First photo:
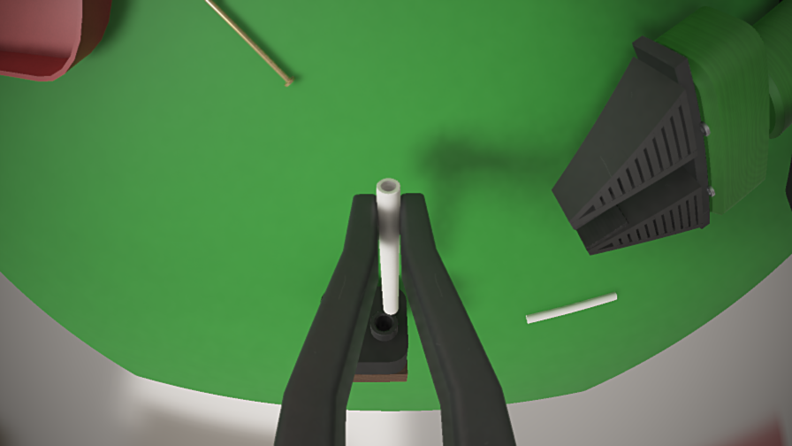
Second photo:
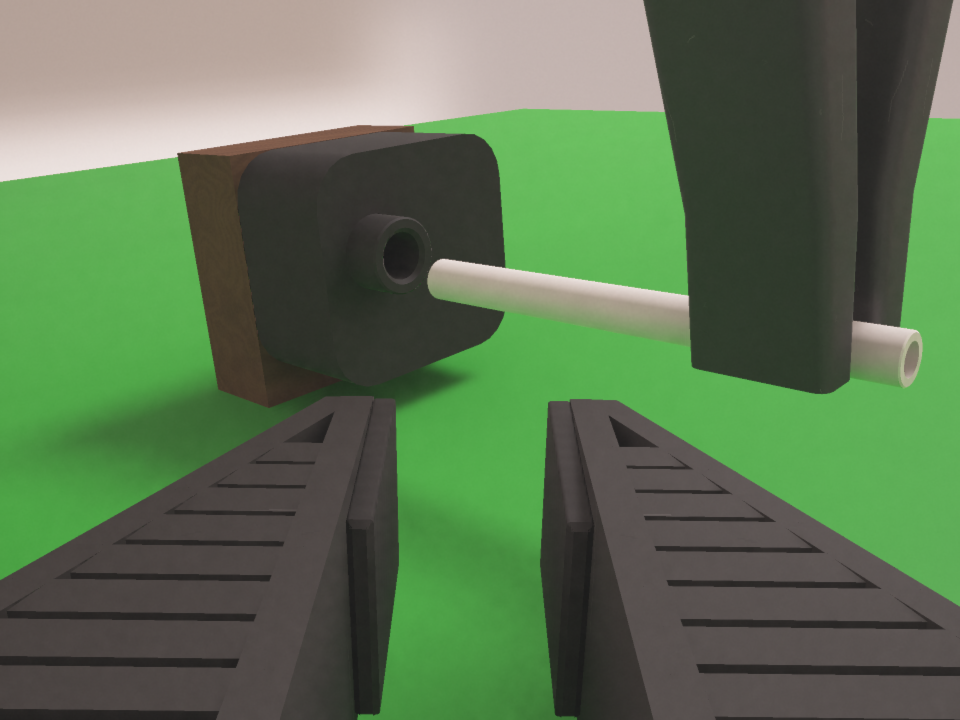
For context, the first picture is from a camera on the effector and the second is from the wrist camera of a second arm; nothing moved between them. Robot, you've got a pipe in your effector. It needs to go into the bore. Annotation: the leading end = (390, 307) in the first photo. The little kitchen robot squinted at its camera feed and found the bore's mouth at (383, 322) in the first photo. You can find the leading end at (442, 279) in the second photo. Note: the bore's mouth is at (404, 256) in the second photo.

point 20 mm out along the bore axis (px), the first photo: (382, 308)
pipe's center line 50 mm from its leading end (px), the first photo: (389, 256)
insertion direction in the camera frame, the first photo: [0.00, 0.64, 0.77]
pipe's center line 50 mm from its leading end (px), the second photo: (655, 315)
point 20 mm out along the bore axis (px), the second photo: (472, 266)
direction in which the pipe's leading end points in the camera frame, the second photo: [-0.72, -0.18, 0.67]
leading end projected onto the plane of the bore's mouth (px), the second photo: (390, 270)
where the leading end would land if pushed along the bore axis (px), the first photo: (391, 319)
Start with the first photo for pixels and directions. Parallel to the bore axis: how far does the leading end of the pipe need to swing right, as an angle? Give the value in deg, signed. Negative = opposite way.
0
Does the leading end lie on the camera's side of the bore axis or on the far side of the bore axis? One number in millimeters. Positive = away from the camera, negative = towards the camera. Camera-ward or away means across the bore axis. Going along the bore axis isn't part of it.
2.0
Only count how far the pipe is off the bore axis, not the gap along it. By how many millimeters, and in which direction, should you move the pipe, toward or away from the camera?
2.0 mm toward the camera
